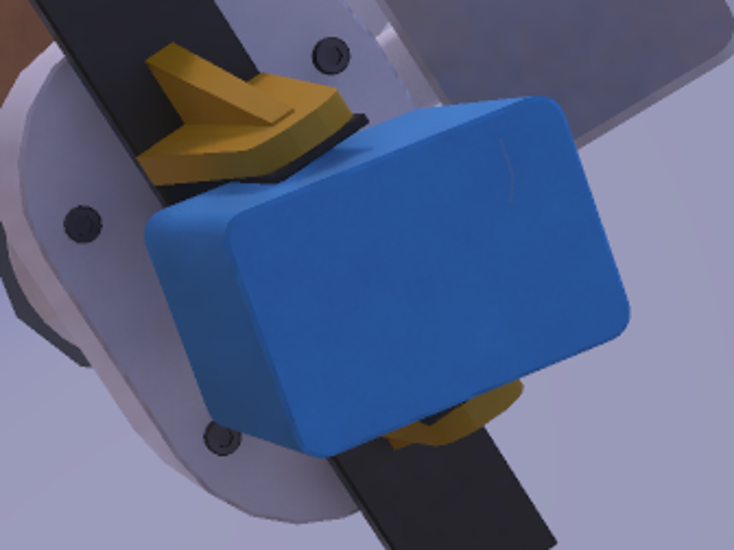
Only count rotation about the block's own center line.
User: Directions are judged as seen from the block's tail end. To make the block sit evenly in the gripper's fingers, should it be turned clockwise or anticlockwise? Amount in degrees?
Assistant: 13° clockwise
